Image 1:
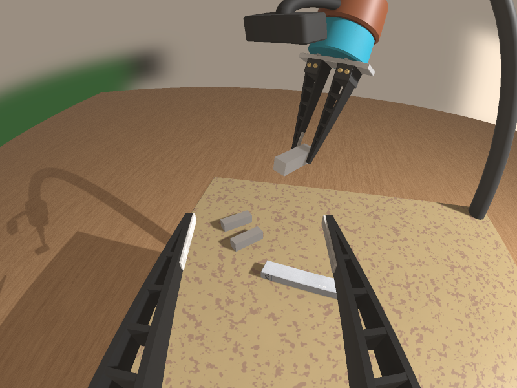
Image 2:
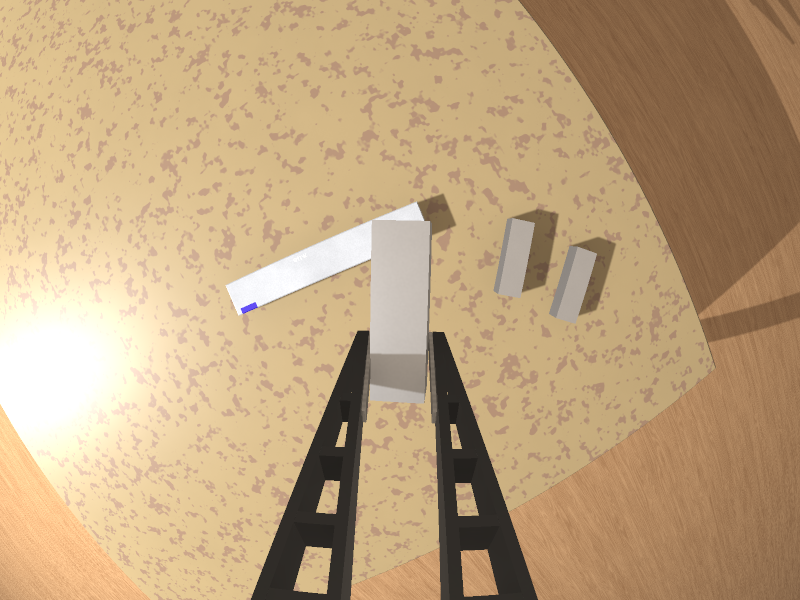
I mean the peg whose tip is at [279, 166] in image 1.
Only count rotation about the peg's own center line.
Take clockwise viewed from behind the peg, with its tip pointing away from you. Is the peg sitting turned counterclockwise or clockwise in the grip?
counterclockwise

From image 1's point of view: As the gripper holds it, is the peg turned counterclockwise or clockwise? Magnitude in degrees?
clockwise, 6 degrees

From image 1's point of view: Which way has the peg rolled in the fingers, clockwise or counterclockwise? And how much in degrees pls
clockwise, 6 degrees
